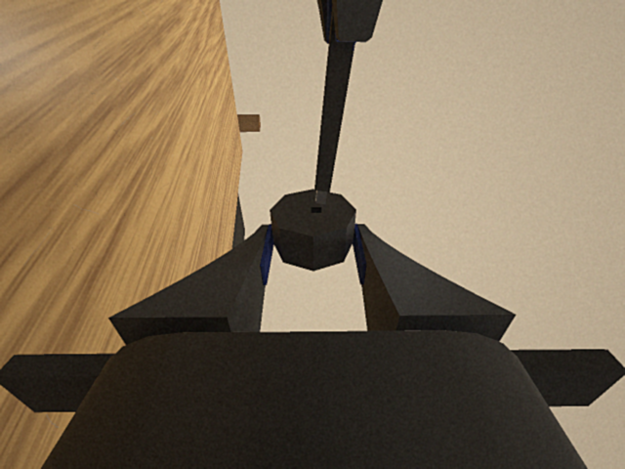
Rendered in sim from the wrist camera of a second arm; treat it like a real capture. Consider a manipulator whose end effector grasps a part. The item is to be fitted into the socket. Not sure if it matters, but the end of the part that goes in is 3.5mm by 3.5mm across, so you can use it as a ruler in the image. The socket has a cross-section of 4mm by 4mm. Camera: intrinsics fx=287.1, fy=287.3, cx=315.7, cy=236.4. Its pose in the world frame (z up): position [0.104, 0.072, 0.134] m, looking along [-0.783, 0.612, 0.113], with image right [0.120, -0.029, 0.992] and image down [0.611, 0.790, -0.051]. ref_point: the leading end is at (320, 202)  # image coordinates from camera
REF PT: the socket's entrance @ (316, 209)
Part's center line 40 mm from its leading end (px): (337, 78)
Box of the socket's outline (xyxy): [310, 206, 321, 212]
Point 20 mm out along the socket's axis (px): (316, 158)
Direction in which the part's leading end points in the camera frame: [-0.12, 0.90, 0.41]
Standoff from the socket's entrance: 3 mm
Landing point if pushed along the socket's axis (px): (320, 209)
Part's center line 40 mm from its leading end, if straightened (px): (322, 78)
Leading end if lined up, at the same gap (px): (316, 202)

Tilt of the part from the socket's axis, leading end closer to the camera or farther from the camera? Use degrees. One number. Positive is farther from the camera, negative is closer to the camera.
-14

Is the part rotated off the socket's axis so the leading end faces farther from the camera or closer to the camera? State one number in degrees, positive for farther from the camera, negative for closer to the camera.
-14

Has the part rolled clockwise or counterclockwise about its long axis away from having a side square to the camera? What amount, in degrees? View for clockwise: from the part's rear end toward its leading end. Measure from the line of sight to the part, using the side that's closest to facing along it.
Hard to tell from this view: somewhere between 24° clockwise and 22° counterclockwise. A closer look or another angle would help.

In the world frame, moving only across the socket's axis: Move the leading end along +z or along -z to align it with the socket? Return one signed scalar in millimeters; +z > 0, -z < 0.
-1

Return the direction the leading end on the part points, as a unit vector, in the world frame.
[0.22, 0.97, -0.12]

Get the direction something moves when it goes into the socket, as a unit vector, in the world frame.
[0.00, 1.00, 0.03]

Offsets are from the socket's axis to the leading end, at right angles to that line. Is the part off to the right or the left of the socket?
It's off to the right.

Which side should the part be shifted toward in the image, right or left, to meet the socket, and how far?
Left, 1 mm

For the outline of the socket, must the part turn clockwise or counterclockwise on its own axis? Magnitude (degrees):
Hard to tell from this view: probably between 32° clockwise and 14° counterclockwise. I'd look again from closer, or from another side.

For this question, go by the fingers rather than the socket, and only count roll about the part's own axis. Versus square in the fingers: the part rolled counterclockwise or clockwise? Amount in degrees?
Unclear from this view: somewhere between 37° clockwise and 9° counterclockwise. A closer look or another angle would help.

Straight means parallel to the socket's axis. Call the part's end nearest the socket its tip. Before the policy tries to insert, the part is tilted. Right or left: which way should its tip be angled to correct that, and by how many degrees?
Right, 7 degrees

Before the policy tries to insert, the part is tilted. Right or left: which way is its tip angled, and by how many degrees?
Left, 7 degrees
